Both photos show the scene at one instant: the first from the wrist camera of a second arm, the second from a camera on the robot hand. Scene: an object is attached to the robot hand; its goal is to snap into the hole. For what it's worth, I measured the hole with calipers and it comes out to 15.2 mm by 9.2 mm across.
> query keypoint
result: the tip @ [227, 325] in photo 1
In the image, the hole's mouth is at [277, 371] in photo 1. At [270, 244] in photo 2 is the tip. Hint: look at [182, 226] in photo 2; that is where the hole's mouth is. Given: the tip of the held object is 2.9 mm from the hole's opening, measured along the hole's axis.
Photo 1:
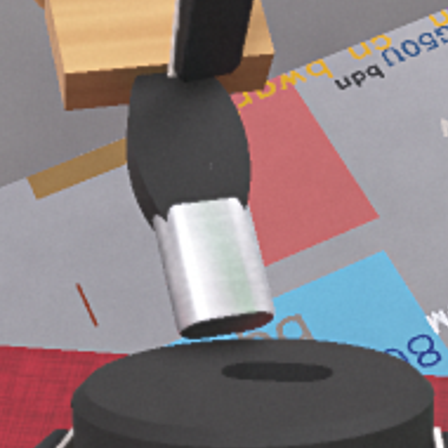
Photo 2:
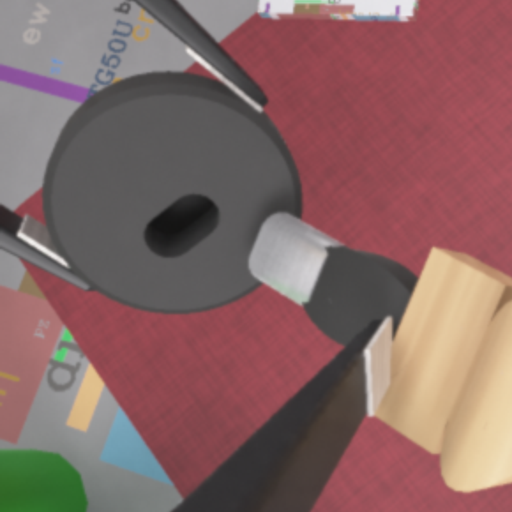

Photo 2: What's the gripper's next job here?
Swing the object's back end 31° left and 15° towards the camera, pivoting on its tip. Twist it 27° clockwise, as seen from its back end. Shift the object 15 mm left and 6 mm towards the camera. Then slide it straight in.
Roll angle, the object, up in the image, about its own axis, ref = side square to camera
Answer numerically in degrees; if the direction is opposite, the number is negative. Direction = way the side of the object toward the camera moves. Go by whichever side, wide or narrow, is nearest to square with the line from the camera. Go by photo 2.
-15
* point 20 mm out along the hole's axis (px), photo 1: [274, 220]
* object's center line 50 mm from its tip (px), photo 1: [156, 26]
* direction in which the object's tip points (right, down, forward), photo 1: [0.25, 0.93, -0.26]
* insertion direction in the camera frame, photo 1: [0.00, 0.96, 0.27]
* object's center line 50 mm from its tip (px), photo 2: [457, 354]
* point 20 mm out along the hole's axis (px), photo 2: [184, 261]
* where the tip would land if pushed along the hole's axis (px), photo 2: [269, 239]
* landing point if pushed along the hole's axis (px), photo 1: [228, 345]
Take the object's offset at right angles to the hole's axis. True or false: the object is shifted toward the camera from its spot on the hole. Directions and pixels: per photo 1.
False
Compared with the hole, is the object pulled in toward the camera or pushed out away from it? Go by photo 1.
Pushed out
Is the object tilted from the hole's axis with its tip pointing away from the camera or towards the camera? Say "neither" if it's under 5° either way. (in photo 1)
towards
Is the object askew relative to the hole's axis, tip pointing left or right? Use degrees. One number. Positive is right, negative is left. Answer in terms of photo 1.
12
